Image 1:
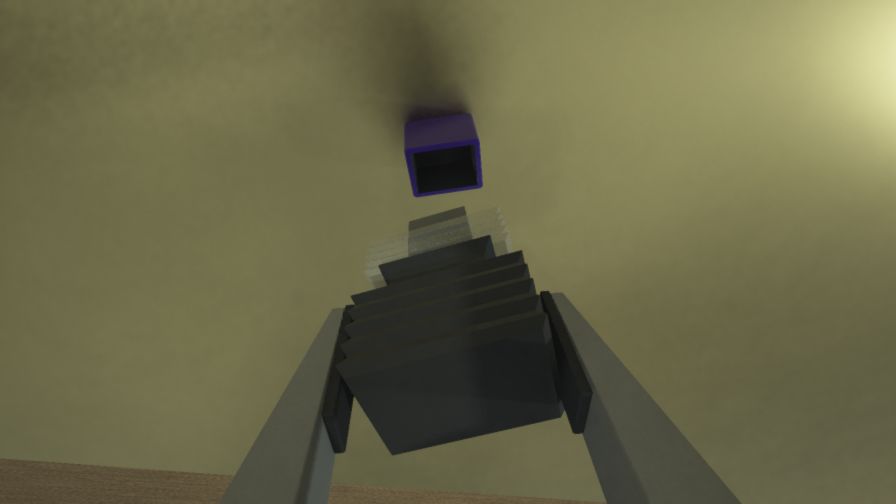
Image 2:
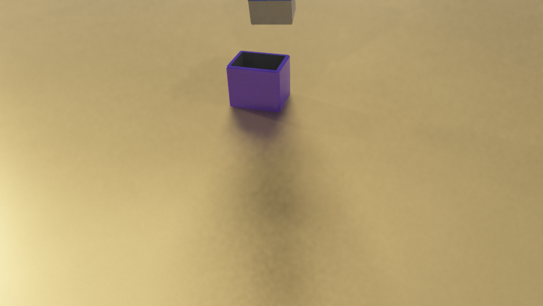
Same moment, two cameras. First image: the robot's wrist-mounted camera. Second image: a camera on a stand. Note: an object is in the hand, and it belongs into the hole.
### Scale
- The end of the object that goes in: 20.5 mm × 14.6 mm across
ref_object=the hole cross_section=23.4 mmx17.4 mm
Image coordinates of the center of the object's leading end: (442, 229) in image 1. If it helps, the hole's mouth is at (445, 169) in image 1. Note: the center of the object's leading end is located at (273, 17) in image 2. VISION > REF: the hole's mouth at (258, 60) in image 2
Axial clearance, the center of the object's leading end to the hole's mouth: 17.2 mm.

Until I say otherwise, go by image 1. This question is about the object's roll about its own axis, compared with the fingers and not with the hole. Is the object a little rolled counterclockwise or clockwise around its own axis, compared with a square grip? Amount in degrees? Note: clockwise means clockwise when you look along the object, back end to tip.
Counterclockwise, 13°
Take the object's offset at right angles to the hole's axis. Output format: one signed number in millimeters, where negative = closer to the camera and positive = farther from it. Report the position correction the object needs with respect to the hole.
-14.3
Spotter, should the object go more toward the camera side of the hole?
Yes
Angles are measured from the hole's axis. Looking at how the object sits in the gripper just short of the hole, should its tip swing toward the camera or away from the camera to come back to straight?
Its tip should swing 9° toward the camera.
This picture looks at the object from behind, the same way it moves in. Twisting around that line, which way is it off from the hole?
Counterclockwise.
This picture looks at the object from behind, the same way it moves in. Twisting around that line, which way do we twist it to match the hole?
Clockwise.
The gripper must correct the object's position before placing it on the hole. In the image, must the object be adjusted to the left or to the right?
To the right
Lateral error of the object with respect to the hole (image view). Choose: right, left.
Left
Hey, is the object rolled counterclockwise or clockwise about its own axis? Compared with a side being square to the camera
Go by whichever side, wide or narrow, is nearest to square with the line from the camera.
Counterclockwise
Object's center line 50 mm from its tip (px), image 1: (451, 322)
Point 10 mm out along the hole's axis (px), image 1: (447, 184)
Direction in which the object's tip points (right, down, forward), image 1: [-0.06, -0.54, 0.84]
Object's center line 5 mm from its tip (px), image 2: (273, 8)
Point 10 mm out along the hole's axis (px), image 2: (257, 41)
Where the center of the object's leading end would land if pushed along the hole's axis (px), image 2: (274, 50)
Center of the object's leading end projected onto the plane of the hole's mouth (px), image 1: (439, 202)
